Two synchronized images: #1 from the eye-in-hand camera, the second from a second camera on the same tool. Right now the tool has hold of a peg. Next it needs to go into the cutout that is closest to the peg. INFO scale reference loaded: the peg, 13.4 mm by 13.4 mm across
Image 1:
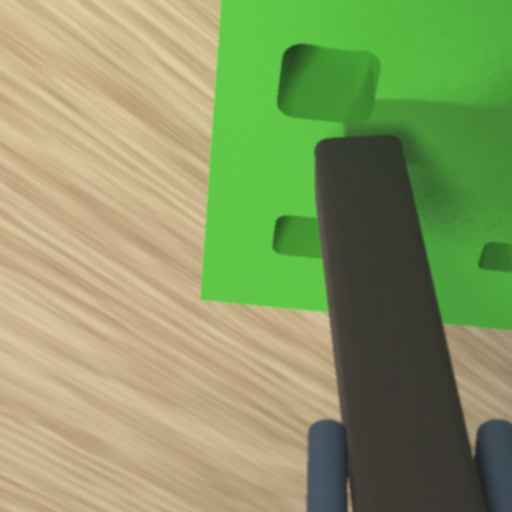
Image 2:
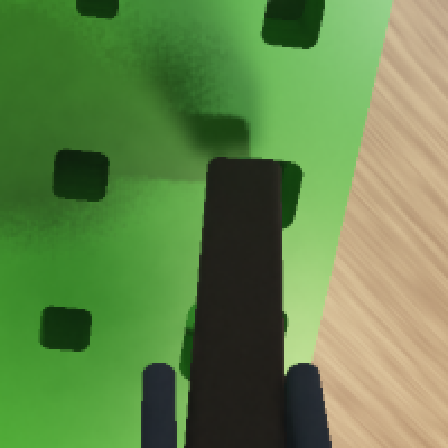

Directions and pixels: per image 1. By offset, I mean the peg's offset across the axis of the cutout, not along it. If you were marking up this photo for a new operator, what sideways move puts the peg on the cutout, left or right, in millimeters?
Left, 5 mm

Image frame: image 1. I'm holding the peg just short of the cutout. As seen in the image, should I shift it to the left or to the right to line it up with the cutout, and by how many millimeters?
To the left, 5 mm

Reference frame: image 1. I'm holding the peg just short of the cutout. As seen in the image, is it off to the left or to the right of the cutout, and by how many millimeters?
To the right, 5 mm

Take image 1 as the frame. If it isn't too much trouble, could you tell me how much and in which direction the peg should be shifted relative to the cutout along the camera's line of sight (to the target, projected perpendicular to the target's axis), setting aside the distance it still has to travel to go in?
7 mm toward the camera

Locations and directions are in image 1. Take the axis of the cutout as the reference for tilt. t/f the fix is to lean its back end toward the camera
false

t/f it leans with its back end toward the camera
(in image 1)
true

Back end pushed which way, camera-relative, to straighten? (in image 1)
Away from the camera.

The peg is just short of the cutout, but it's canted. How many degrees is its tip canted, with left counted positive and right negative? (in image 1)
+5.9°

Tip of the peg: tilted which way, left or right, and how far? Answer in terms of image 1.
5.9° to the left

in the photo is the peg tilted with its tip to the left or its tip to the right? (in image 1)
left

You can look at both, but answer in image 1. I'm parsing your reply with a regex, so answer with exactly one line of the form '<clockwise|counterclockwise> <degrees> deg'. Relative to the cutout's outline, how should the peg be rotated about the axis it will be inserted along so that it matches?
clockwise 7.2 deg

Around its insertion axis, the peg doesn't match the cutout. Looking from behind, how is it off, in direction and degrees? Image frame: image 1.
Counter-clockwise by 7.2°

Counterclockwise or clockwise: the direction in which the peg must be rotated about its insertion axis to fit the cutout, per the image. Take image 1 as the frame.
clockwise
